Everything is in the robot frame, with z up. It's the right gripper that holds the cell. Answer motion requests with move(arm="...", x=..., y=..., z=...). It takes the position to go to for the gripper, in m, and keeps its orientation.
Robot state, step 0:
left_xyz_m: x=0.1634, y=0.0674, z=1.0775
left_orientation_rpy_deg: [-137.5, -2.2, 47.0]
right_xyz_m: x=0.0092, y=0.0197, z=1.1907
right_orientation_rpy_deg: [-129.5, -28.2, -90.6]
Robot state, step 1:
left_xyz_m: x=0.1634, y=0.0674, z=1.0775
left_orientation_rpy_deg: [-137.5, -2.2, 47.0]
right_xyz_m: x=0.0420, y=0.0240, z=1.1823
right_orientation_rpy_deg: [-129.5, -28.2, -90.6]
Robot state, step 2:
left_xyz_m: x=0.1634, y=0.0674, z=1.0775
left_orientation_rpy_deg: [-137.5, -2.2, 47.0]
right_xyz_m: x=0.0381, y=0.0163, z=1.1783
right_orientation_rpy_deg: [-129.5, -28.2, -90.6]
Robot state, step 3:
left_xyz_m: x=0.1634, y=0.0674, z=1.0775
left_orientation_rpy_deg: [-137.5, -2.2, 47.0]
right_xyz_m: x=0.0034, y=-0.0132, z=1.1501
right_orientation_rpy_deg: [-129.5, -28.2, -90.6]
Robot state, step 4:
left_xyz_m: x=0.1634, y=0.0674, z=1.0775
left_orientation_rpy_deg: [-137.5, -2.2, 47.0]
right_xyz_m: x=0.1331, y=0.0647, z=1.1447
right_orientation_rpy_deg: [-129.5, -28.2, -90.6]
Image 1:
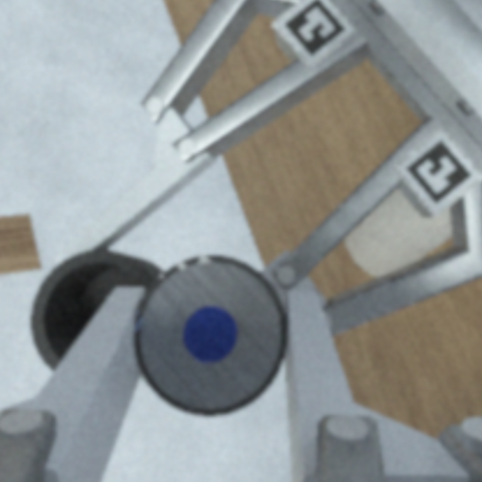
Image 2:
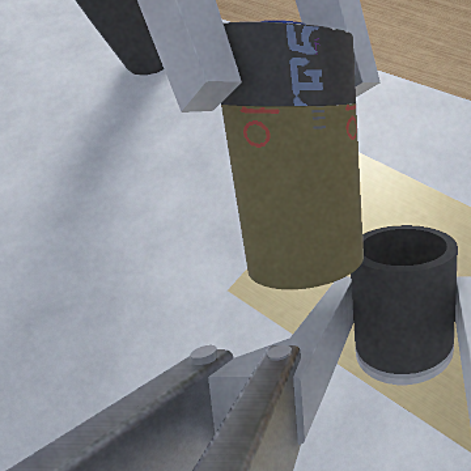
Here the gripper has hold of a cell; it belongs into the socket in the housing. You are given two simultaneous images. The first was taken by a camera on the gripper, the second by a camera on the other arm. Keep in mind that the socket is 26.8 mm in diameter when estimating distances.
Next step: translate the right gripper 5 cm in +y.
move(arm="right", x=0.1331, y=0.1147, z=1.1447)
